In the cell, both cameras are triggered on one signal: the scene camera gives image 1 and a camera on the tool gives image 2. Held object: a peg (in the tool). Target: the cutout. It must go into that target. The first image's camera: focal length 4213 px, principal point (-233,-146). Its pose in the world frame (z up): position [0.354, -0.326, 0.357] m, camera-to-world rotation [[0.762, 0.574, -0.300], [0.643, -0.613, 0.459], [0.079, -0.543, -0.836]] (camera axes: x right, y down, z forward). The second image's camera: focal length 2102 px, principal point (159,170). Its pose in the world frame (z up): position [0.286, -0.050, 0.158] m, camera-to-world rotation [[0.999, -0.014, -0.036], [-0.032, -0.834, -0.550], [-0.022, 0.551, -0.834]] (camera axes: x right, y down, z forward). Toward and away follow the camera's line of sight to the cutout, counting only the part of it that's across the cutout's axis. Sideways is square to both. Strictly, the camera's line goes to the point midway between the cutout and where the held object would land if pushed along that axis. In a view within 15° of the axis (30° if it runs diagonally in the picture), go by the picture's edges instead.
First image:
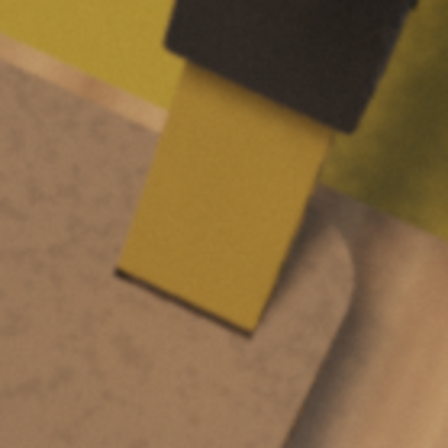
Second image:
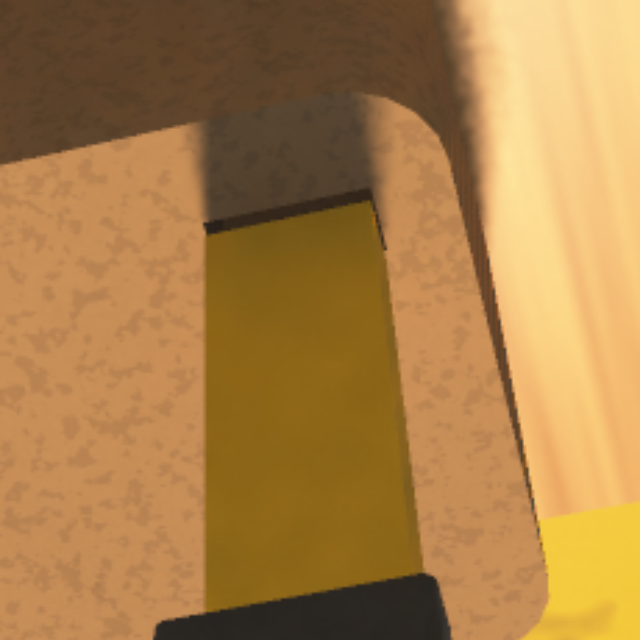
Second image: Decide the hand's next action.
It's lined up and straight, so guide it straight in.
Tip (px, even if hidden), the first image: (197,275)
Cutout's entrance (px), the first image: (195,280)
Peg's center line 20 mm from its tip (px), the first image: (235,169)
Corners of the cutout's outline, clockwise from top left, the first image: (140,220), (277,286), (250,341), (112,275)
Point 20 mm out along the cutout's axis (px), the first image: (232,175)
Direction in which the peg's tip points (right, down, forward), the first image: [-0.08, 0.54, 0.84]
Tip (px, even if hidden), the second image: (295,244)
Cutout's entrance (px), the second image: (295,236)
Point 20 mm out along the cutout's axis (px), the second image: (303,394)
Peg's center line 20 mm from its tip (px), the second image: (305,404)
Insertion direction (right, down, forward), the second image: [0.02, -0.55, 0.83]
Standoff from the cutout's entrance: 1 mm
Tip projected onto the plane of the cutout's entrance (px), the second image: (295,236)
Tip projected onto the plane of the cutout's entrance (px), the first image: (195,280)
